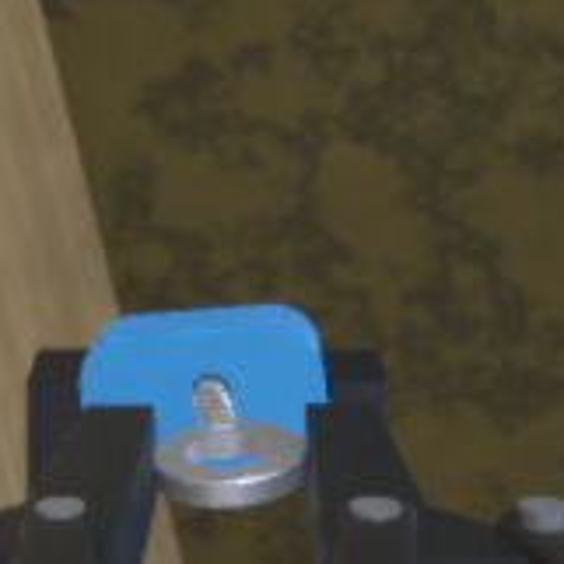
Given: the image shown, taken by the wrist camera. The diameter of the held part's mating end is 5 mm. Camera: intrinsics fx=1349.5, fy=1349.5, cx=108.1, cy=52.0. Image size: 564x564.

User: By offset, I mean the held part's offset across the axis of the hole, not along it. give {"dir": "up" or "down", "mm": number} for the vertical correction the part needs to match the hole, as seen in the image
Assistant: {"dir": "down", "mm": 3.7}
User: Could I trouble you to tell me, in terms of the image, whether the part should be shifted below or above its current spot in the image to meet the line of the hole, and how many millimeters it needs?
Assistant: Below, 3.7 mm
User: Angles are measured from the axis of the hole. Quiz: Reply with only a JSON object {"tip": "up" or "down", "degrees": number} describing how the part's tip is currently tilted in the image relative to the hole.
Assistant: {"tip": "up", "degrees": 4}
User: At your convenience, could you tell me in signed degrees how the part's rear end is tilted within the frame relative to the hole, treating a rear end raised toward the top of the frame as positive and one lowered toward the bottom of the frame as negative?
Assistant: -4°
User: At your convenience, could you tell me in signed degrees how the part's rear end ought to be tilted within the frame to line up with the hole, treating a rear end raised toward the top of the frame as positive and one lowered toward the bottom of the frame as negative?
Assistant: +4°
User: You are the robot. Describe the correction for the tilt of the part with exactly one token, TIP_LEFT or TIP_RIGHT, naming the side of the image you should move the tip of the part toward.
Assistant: TIP_RIGHT
